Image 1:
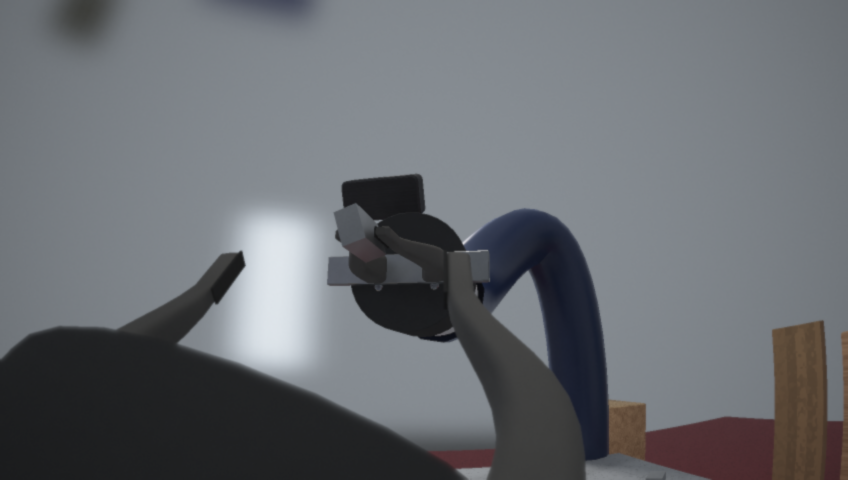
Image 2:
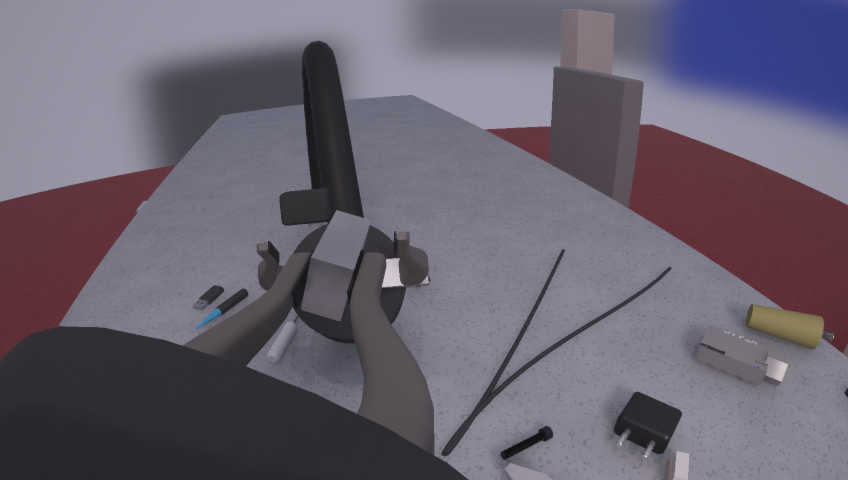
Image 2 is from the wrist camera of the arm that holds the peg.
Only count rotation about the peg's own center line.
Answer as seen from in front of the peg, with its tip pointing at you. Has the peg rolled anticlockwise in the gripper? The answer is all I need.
yes
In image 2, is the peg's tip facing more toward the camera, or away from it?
away
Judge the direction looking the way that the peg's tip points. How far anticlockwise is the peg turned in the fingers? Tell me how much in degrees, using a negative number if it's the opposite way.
-19
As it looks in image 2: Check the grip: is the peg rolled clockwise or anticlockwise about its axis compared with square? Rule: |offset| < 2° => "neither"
clockwise
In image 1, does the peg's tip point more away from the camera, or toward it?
toward
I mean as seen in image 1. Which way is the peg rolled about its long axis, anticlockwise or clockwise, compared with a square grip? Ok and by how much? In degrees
anticlockwise, 19°
